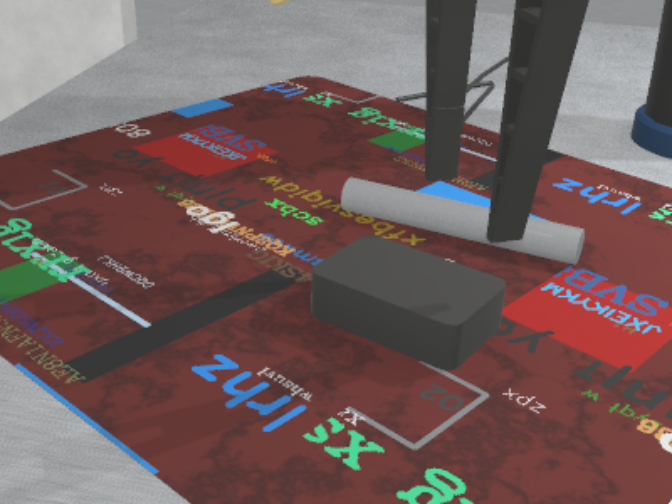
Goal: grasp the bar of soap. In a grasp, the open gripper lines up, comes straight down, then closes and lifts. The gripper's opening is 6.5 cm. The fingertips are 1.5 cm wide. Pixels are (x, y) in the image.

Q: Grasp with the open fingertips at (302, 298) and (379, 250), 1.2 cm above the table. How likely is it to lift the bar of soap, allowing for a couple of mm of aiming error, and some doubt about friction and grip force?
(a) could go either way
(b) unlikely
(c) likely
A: c
